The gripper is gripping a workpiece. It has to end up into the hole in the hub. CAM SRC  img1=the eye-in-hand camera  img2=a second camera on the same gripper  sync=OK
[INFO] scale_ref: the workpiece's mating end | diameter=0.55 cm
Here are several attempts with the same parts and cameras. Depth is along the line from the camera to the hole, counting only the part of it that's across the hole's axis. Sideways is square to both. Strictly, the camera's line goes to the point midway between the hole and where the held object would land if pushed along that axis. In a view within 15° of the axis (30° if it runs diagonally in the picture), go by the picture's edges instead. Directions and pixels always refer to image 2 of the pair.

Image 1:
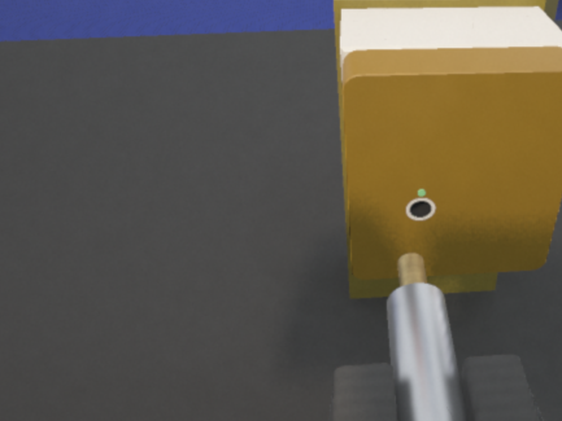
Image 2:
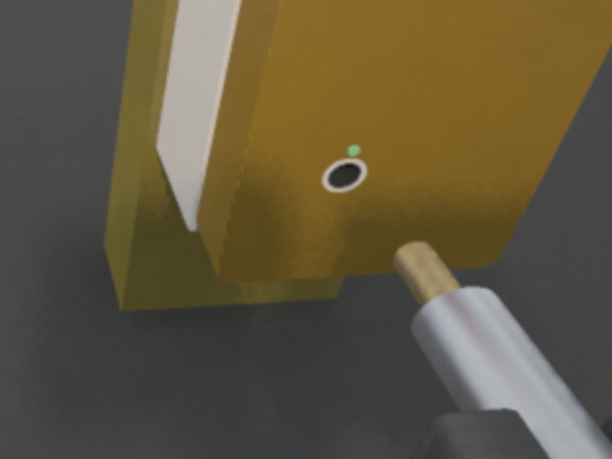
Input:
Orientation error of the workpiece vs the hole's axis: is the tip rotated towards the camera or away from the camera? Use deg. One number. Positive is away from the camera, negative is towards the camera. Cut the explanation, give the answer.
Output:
0
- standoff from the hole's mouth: 26 mm

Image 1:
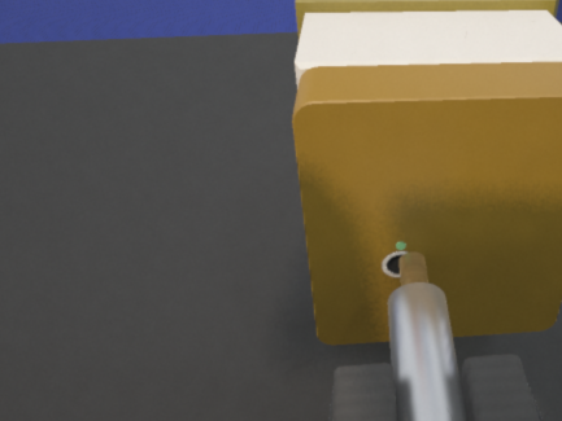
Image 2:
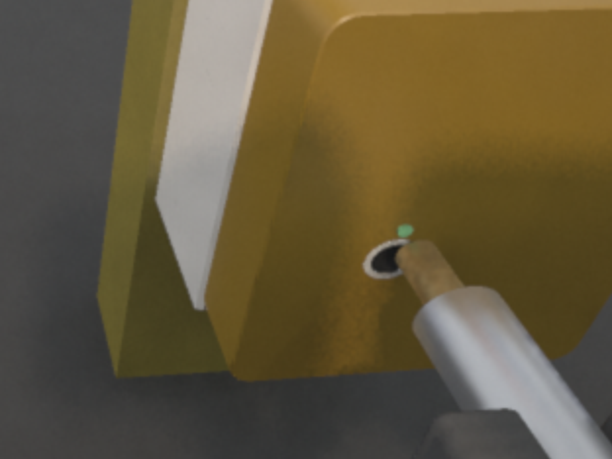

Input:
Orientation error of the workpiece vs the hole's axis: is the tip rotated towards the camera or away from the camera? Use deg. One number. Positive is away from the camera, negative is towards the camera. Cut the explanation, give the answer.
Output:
0
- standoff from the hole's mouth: 0 mm

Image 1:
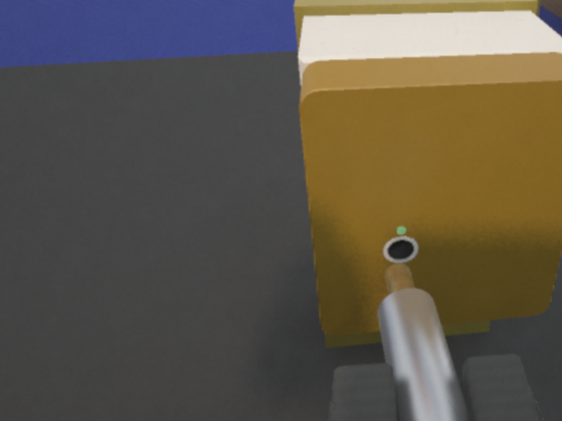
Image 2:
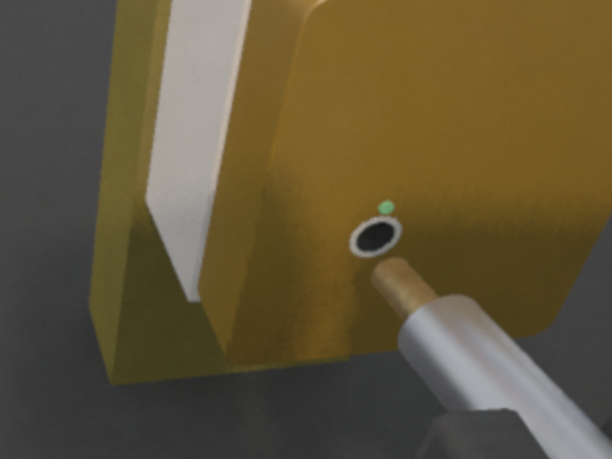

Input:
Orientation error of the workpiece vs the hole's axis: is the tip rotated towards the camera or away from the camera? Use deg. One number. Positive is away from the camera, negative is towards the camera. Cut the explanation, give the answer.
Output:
1
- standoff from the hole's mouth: 6 mm

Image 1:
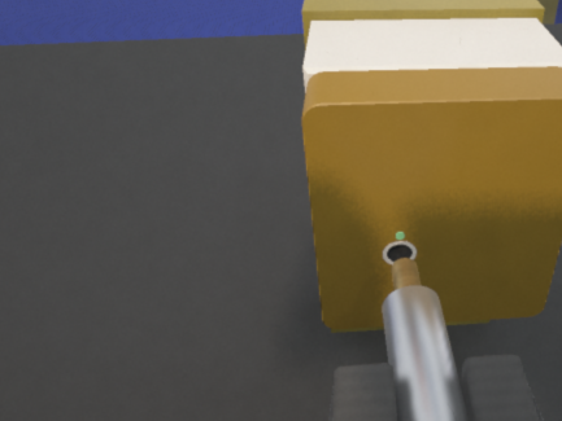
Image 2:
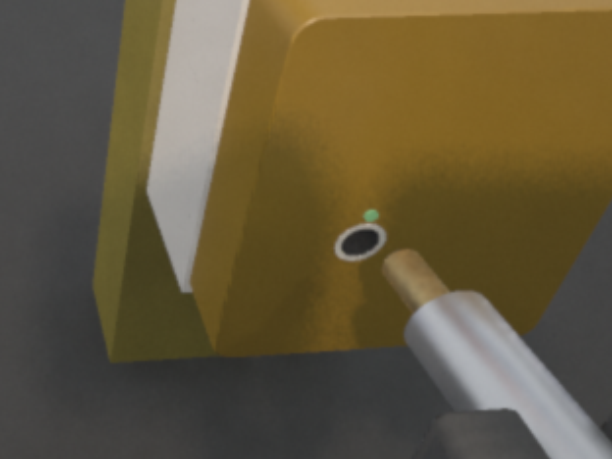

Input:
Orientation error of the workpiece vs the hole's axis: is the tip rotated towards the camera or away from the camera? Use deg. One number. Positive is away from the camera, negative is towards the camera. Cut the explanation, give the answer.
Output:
1
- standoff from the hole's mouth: 8 mm

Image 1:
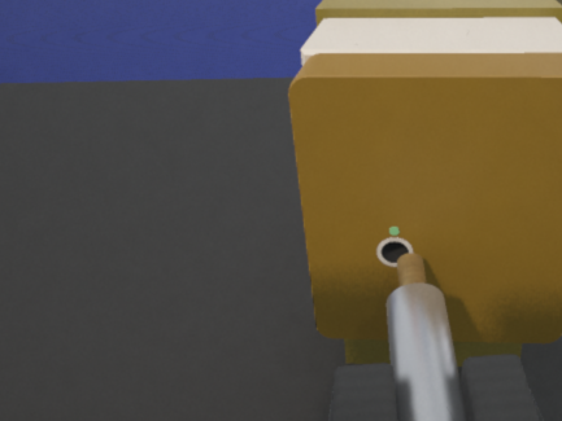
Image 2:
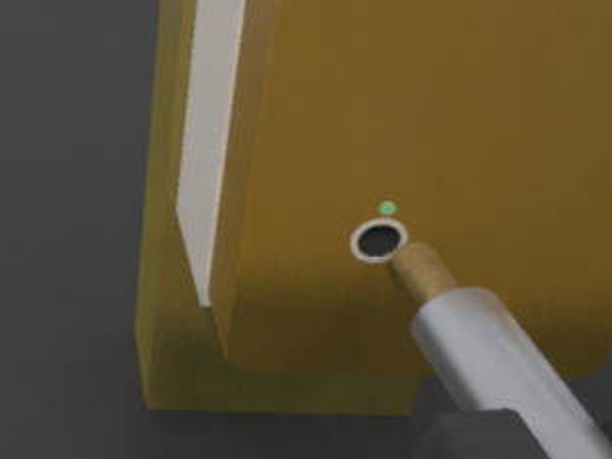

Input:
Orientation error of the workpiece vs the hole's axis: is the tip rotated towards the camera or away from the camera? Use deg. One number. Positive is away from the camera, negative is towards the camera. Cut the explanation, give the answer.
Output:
-10
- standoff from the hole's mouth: 2 mm
